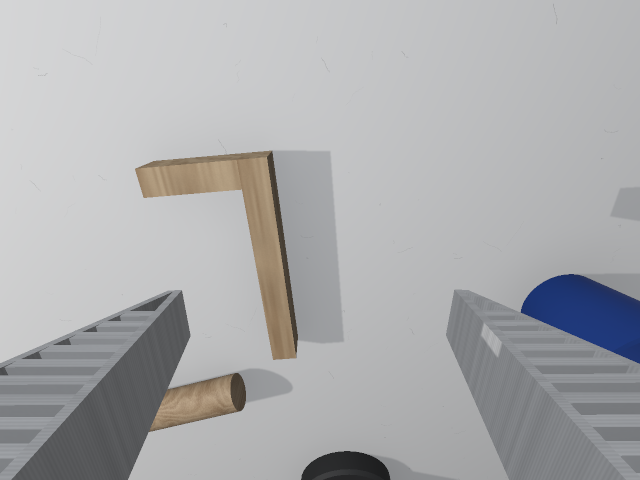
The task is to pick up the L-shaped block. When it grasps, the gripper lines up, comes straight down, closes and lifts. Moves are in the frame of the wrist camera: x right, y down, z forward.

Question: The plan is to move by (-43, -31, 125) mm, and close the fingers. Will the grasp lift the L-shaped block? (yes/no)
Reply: yes

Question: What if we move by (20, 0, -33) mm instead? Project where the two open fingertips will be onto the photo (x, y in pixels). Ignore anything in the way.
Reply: (223, 351) and (622, 350)

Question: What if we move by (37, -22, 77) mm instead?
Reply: (317, 237) and (464, 237)

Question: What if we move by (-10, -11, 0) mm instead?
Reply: (152, 274) and (416, 273)

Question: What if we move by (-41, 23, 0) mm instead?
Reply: (45, 395) and (309, 394)
